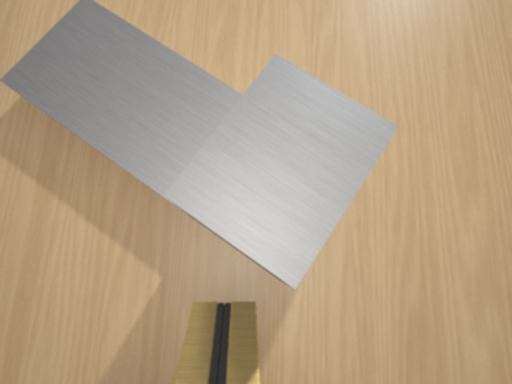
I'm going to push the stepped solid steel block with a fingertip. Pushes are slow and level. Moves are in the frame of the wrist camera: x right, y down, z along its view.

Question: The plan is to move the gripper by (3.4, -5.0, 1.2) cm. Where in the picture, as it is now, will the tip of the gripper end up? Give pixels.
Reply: (320, 167)

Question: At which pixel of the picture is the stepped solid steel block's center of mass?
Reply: (216, 148)

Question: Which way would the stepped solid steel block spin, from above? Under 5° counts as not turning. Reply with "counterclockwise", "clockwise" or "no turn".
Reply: counterclockwise

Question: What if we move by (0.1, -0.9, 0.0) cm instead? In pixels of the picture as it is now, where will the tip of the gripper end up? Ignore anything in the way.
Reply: (229, 289)
